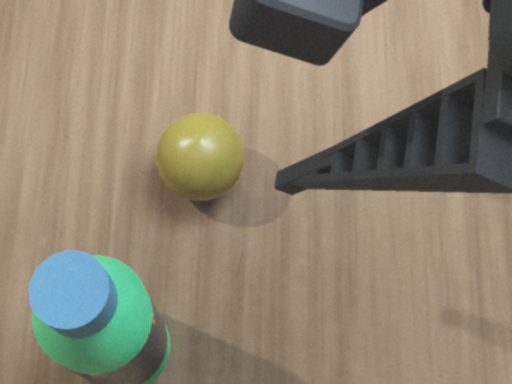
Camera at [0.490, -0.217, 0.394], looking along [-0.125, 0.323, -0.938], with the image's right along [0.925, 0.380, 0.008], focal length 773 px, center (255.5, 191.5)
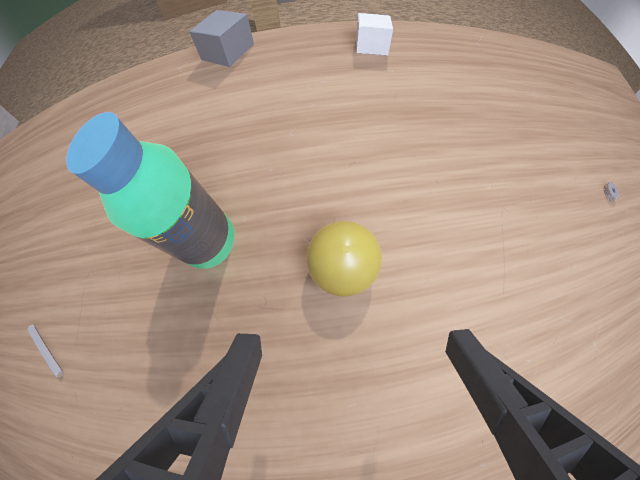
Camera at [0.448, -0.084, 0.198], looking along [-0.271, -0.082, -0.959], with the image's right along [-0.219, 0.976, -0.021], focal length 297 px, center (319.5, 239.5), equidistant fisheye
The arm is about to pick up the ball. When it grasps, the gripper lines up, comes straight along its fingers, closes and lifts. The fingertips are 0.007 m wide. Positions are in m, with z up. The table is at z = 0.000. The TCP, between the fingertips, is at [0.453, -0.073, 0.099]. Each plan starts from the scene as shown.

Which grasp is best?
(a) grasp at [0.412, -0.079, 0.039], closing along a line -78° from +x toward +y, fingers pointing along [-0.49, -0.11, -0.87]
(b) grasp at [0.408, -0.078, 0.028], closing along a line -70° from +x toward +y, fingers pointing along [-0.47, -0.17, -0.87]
(b)
